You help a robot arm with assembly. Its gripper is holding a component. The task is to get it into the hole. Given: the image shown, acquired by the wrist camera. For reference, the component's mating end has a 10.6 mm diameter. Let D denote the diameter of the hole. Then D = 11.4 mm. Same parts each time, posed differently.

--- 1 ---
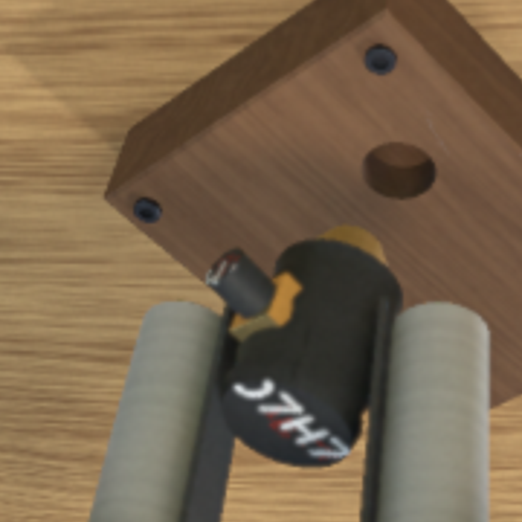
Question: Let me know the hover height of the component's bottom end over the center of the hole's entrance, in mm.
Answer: 24.1

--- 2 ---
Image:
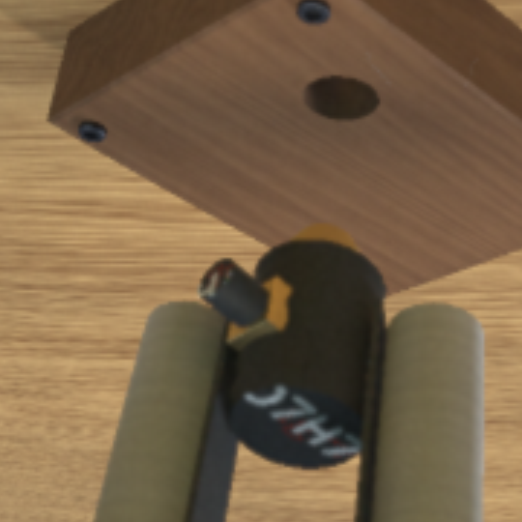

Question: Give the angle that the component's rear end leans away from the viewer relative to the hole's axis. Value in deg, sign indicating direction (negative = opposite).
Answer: -17

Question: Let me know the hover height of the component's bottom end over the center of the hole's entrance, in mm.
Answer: 26.2
